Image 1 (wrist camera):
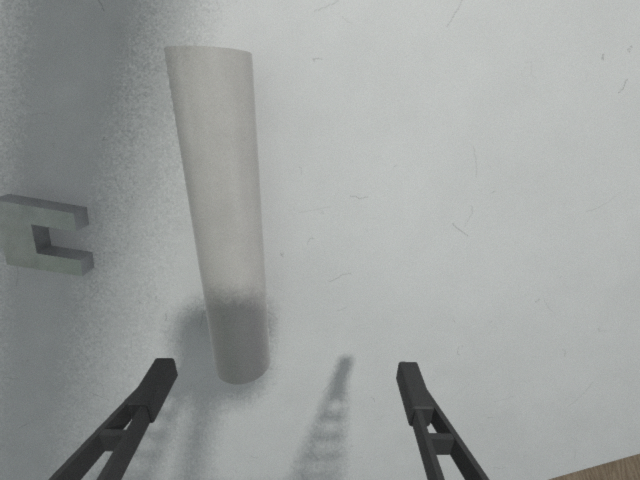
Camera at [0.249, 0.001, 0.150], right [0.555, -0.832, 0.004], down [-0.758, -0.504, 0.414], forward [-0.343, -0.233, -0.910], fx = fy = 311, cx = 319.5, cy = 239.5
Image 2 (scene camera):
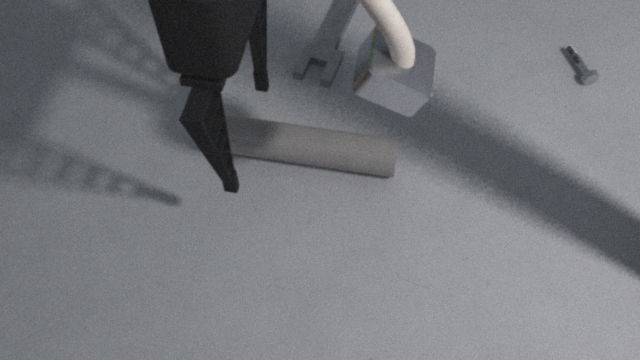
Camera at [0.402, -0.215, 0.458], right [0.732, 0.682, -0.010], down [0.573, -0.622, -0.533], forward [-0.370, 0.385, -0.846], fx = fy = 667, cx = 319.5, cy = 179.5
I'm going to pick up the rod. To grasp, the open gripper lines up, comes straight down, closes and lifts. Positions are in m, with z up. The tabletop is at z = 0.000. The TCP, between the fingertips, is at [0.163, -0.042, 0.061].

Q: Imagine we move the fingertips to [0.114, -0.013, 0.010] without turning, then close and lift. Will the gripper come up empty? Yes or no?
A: No

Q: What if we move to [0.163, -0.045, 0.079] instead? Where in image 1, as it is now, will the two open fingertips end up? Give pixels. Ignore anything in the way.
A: [163, 413] and [416, 416]

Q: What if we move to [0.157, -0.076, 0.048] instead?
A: [253, 384] and [439, 386]
